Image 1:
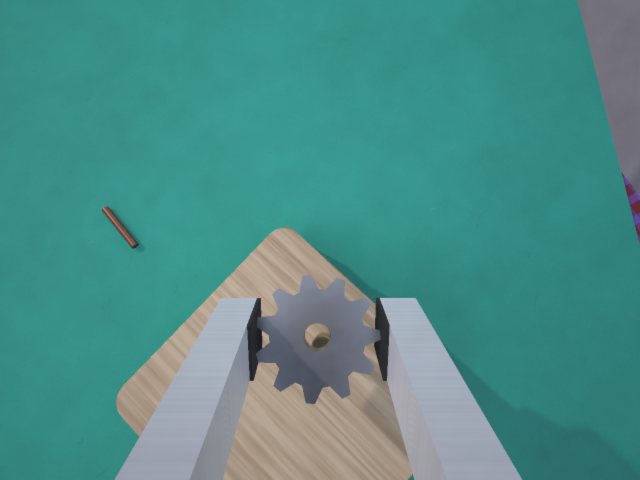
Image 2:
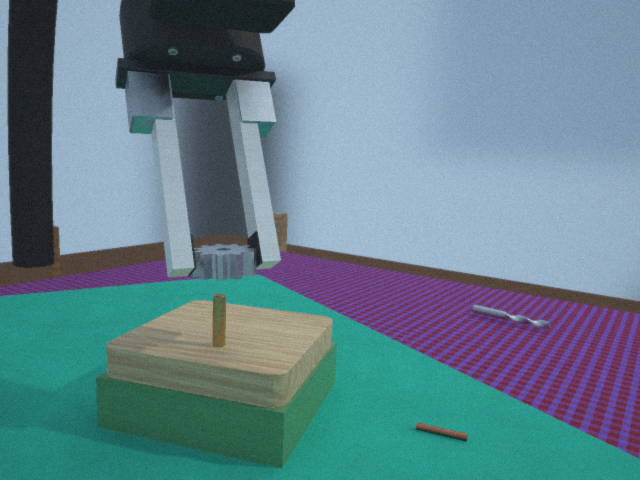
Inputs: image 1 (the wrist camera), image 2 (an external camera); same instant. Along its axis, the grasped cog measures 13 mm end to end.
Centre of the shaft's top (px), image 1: x=322, y=345
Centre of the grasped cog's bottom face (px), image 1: x=317, y=335
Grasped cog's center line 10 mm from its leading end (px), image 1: x=317, y=336
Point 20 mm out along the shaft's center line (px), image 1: x=320, y=350
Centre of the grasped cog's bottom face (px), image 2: x=224, y=273
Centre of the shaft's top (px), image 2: x=219, y=294
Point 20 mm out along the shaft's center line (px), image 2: x=220, y=257
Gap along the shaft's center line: 12.5 mm
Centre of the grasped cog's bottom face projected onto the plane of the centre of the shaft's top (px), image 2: x=223, y=296
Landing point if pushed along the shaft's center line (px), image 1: x=318, y=333
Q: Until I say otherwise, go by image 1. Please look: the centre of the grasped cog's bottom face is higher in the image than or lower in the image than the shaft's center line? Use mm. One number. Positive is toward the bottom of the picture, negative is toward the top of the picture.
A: -3.9
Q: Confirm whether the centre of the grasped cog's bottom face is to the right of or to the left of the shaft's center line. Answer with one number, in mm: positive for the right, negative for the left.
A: -1.2
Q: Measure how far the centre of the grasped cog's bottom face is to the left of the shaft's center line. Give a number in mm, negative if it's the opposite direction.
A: 1.2
